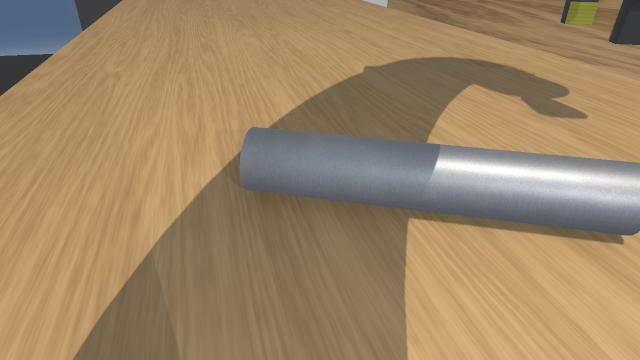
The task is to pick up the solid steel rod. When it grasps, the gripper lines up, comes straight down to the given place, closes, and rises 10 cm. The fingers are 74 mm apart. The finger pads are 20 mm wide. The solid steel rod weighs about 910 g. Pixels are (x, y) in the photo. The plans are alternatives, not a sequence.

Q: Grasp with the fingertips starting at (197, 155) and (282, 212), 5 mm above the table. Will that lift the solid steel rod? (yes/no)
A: no

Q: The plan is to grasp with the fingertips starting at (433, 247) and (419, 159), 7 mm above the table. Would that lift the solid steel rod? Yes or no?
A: Yes

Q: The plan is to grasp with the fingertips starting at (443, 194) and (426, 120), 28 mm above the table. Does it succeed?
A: No.

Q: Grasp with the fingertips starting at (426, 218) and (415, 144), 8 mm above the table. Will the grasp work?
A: Yes.

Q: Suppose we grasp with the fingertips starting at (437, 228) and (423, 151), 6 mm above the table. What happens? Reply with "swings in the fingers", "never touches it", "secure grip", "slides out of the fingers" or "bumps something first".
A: secure grip
